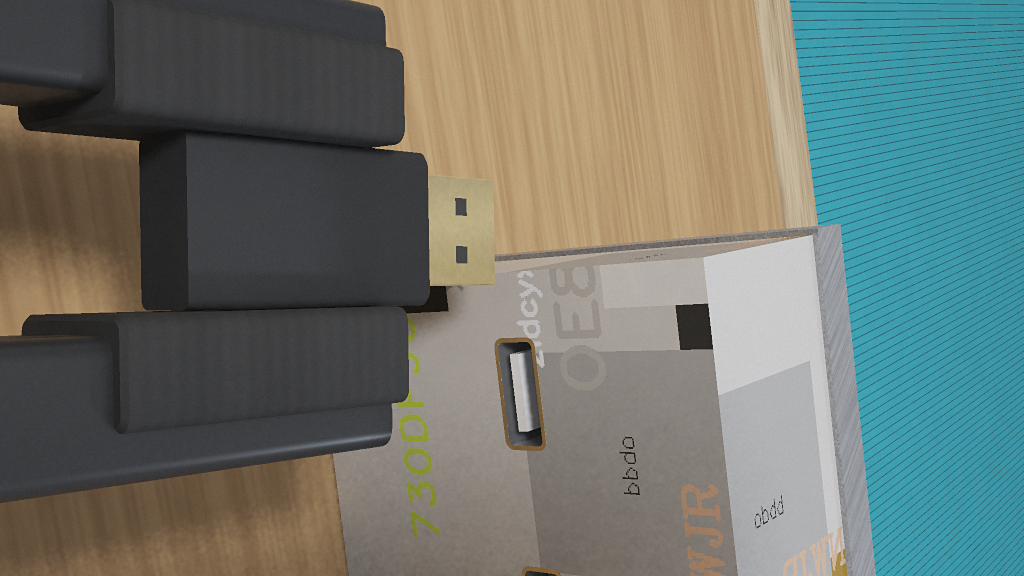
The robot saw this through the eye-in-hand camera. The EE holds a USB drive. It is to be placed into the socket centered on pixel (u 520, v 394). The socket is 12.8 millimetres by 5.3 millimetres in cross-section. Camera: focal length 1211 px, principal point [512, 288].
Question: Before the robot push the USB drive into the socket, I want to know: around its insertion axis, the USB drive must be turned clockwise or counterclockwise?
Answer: Counterclockwise
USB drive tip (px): [480, 233]
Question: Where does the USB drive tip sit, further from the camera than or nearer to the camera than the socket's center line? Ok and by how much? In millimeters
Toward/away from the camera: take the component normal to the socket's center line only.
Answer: 5.4 mm nearer
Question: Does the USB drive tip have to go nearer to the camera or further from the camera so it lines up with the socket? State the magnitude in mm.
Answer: 5.4 mm further
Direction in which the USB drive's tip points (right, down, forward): [0.65, -0.01, 0.76]
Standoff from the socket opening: 6.8 mm
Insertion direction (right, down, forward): [0.63, -0.12, 0.76]
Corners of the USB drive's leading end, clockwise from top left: [465, 182], [494, 179], [496, 285], [467, 285]
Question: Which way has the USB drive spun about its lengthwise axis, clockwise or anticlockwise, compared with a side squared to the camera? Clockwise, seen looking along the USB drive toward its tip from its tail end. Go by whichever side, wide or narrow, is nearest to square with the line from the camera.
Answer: Anticlockwise
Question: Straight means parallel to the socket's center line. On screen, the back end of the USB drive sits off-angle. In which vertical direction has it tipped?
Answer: Up
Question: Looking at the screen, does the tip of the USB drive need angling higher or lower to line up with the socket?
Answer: Higher
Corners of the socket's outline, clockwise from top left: [497, 342], [530, 341], [543, 446], [509, 445]
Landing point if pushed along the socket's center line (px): [518, 227]
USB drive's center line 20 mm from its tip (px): [349, 228]
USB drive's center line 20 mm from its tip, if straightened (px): [353, 250]
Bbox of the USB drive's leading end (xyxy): [465, 179, 496, 285]
